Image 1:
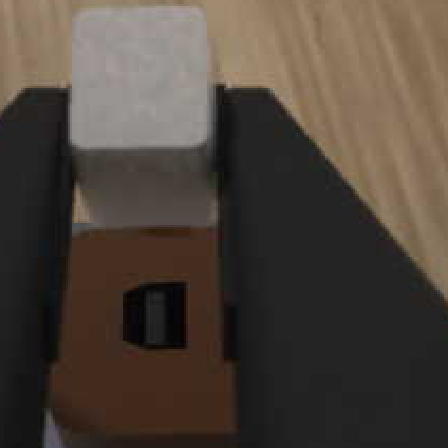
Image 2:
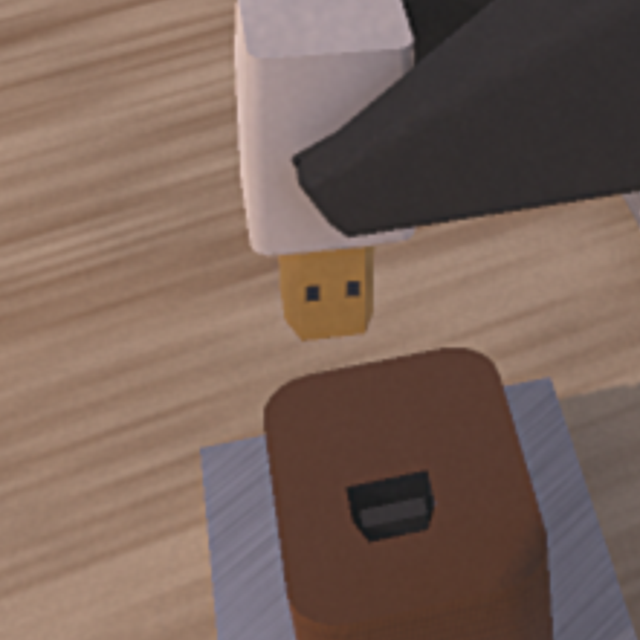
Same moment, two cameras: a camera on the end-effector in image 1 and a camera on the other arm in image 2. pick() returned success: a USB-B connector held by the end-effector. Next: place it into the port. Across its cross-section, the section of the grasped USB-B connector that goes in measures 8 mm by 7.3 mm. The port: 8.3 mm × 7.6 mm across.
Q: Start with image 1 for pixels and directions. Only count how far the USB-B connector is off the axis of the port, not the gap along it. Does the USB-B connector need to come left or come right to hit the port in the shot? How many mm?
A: Left, 2.1 mm

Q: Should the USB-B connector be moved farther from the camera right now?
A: No

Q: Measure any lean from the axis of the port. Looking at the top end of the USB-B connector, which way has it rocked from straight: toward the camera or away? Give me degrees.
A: Toward the camera, 6°

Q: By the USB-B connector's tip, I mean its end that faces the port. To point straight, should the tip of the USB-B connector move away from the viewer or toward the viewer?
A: toward

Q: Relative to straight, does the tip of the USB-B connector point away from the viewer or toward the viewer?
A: away
